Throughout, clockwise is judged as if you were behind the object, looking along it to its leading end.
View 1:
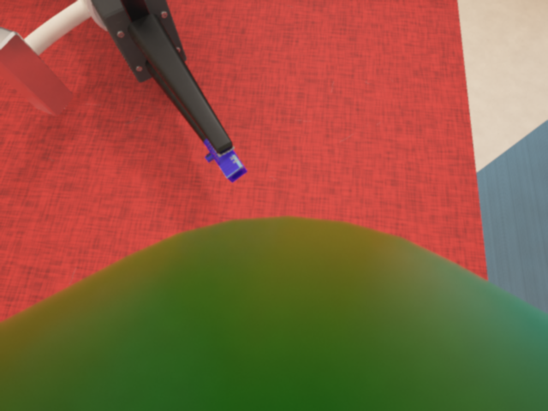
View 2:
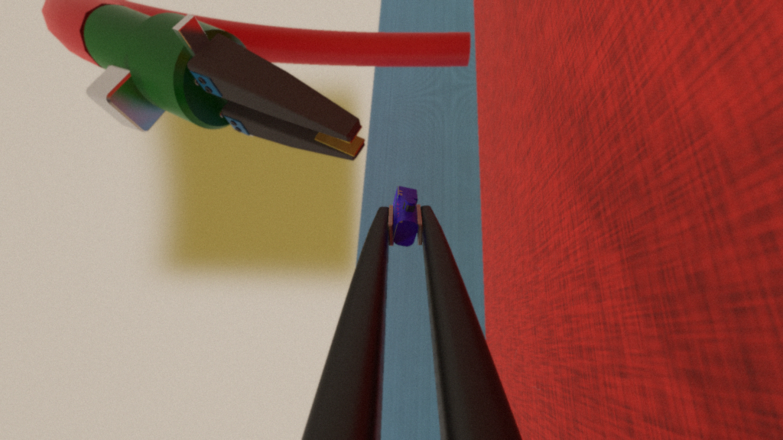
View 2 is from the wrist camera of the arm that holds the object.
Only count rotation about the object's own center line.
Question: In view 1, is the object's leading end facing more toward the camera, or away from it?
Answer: toward
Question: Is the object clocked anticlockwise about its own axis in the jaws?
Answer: no
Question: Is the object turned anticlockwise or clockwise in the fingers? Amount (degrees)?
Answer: 14.6° clockwise
